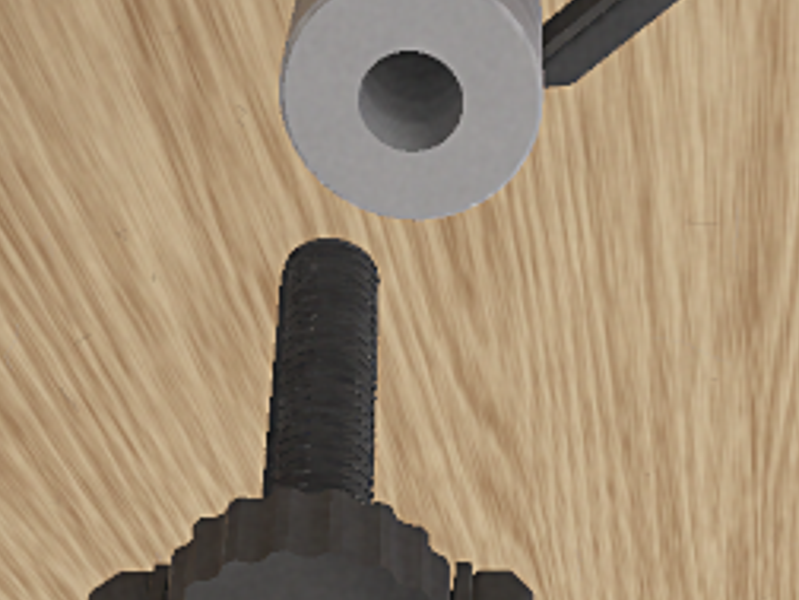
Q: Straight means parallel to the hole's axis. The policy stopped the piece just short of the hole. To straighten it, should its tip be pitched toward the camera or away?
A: Its tip should be pitched away from the camera.

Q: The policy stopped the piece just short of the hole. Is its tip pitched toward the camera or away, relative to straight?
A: Its tip is pitched toward the camera.

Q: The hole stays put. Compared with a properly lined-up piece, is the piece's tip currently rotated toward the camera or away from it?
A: The tip is rotated 6° toward the camera.

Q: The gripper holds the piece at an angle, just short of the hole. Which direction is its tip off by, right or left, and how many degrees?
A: Left, 3 degrees

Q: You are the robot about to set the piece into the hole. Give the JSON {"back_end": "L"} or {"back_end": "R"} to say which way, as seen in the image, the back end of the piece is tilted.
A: {"back_end": "R"}

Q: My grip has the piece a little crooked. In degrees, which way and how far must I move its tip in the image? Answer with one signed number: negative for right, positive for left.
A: -3°

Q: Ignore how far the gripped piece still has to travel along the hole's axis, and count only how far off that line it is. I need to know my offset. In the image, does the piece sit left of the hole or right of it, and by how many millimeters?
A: Left of it, 4 mm

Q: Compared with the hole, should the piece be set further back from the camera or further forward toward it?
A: Further forward

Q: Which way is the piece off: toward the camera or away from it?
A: Away from the camera, 2 mm.
